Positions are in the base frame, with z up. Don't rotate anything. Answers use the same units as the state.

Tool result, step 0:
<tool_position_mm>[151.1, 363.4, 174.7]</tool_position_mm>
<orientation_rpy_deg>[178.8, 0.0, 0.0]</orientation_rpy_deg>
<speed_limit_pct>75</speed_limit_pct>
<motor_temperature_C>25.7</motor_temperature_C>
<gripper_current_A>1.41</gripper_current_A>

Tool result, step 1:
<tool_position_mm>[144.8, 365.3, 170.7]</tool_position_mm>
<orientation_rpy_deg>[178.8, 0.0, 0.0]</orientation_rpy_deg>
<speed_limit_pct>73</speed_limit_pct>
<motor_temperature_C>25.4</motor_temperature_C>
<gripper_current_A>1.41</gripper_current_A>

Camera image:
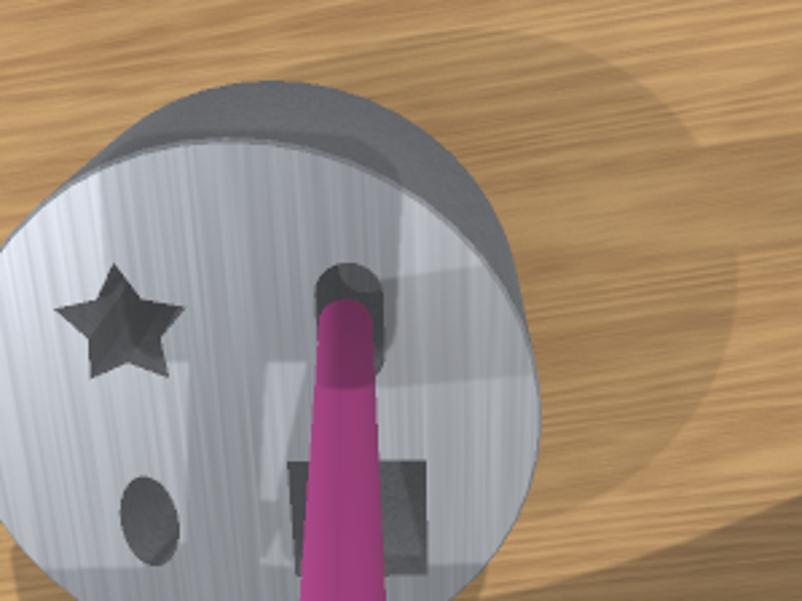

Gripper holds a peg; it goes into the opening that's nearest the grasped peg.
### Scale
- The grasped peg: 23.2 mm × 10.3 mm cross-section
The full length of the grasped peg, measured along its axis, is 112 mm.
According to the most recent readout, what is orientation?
[178.8, 0.0, 0.0]

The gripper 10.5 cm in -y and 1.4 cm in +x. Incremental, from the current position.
[14.0, -105.0, 0.0]

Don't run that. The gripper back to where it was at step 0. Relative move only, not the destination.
[6.3, -1.9, 4.0]
